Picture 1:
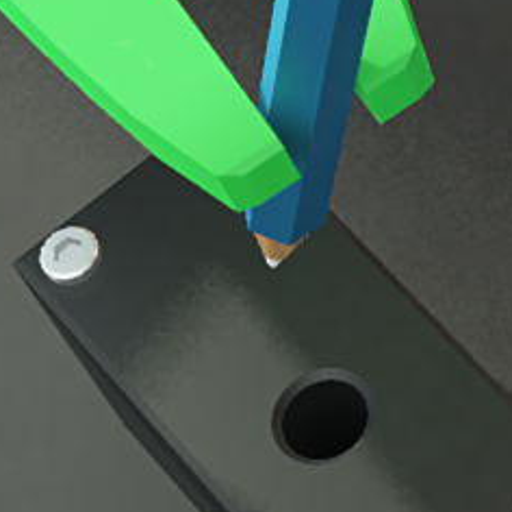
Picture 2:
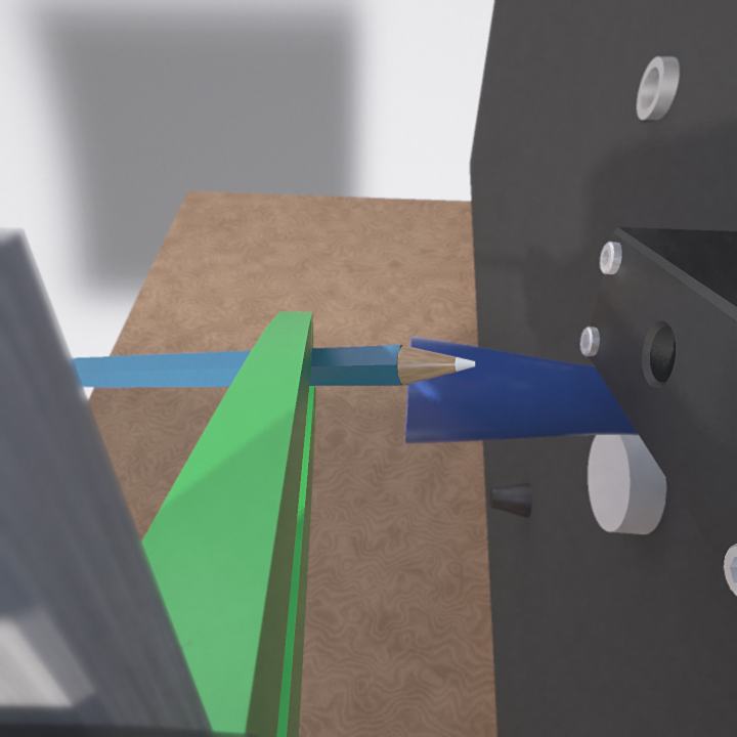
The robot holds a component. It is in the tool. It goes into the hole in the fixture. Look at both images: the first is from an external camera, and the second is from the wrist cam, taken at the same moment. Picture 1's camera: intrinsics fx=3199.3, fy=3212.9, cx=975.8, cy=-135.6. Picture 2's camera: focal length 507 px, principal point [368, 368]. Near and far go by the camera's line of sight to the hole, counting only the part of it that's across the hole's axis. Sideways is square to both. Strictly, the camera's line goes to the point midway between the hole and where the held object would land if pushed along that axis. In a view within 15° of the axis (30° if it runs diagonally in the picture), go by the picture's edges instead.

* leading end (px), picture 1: [273, 262]
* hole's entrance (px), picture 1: [323, 415]
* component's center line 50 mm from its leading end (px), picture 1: [317, 36]
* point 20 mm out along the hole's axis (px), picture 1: [278, 337]
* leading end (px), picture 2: [475, 364]
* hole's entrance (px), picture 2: [657, 354]
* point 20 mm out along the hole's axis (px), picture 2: [541, 348]
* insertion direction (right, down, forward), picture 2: [1.00, 0.06, -0.07]
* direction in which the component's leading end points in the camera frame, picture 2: [0.92, -0.02, -0.39]
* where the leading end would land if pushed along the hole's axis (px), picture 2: [653, 373]
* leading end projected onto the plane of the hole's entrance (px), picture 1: [343, 390]
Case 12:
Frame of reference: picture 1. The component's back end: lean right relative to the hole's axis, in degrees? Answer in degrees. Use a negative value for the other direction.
15.3
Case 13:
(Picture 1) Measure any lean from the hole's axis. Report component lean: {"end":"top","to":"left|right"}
{"end":"top","to":"right"}
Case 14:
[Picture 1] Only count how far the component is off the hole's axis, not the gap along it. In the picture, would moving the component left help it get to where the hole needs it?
Yes
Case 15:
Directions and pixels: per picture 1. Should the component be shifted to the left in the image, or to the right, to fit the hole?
It should be shifted to the left.
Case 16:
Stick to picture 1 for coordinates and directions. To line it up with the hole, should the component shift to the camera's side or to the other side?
the camera's side
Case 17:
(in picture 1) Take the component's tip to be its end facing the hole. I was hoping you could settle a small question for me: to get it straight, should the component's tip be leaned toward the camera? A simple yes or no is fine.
Yes
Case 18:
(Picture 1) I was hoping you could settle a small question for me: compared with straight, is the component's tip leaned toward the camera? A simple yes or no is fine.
No
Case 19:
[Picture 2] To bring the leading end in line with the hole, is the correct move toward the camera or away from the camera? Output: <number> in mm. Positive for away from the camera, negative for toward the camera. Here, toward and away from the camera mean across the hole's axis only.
-0.9
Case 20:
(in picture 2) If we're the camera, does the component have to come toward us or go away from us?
toward us
